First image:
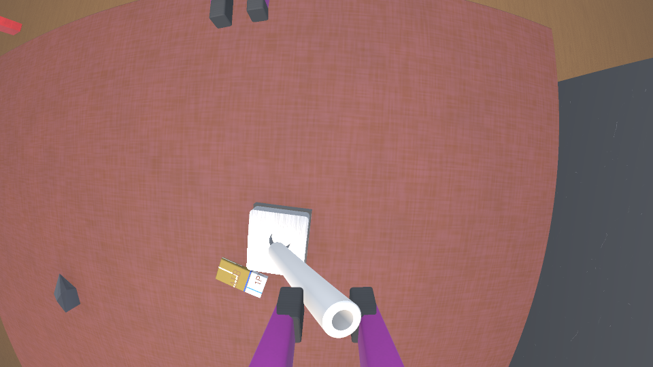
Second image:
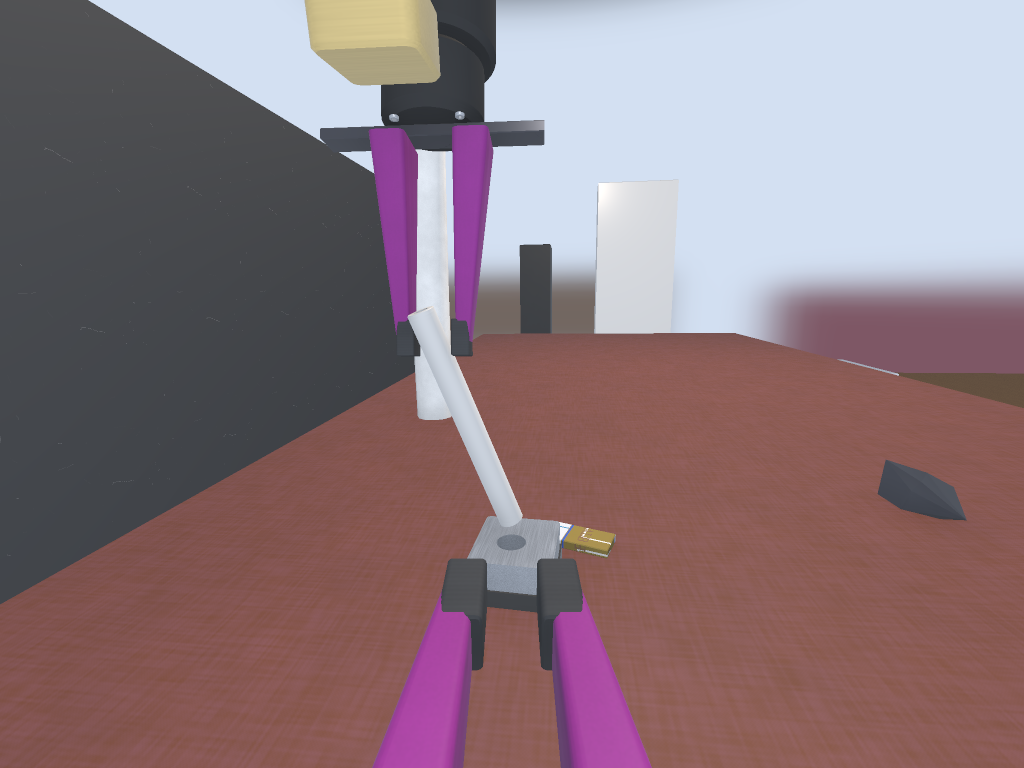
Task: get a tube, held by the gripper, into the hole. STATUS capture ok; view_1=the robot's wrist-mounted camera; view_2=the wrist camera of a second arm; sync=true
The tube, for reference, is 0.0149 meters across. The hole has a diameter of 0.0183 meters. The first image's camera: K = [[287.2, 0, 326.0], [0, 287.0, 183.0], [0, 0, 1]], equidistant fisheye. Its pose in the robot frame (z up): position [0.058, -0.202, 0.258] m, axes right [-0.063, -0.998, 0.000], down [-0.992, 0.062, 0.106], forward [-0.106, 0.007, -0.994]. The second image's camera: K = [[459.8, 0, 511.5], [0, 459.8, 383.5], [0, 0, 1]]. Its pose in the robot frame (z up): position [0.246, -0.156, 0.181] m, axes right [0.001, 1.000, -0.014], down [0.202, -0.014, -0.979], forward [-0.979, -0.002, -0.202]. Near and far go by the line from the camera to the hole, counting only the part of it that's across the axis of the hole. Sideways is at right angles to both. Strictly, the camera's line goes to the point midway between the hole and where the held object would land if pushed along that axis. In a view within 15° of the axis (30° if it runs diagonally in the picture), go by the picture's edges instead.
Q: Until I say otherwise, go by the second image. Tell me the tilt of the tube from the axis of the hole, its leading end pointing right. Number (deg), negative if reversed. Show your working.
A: Leading end at (511, 518)
50 mm back along its center line: (481, 451)
If it were straight, that would be at (510, 442)
The difference has a component of 28.2 px left
At about 1.68 px/mm, that's 28.2 / 1.68 = 16.8 mm
Its back end leans asin(16.8 / 50) = 20° that way, so its leading end points right
Answer: 20
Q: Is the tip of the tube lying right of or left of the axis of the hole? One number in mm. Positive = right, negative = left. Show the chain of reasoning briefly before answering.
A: Leading end at (511, 518), hole at (511, 542)
Gap along the axis ≈ 13.5 mm
Pushed straight in, it lands at (511, 538)
Its miss has a component of 0.3 px right
Scale that way ≈ 1.6 px/mm
Offset = 0.3 / 1.6 = 0.2 mm
Answer: 0.2
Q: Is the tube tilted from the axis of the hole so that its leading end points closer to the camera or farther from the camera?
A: farther
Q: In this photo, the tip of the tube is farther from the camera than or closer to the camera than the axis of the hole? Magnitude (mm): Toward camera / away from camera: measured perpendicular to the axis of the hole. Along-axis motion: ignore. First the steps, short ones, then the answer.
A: The second image: leading end at (511, 518), hole at (511, 542)
The first image: leading end at (277, 251), hole at (279, 241)
Let g be the gap along the axis, d the offset away from the second image's camera, and s the offset to the right in the second image
s ≈ 0.2 mm
In the second image it looks 13.7 mm out along the axis: 0.86 g + 0.51 d = 13.7
In the first image it looks 7.9 mm out along the axis: 0.34 g + 0.79 d + 0.5 s = 7.9
Solving: g = 13.5 mm, d = 4.1 mm
Answer: 4.1 mm farther
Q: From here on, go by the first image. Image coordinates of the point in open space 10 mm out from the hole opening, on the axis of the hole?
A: (277, 245)
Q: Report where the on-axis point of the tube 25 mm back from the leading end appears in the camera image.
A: (283, 257)
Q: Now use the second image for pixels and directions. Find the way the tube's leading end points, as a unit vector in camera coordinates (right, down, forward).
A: [0.35, 0.89, 0.31]
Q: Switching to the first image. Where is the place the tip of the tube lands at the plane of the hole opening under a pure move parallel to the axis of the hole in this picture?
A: (280, 245)
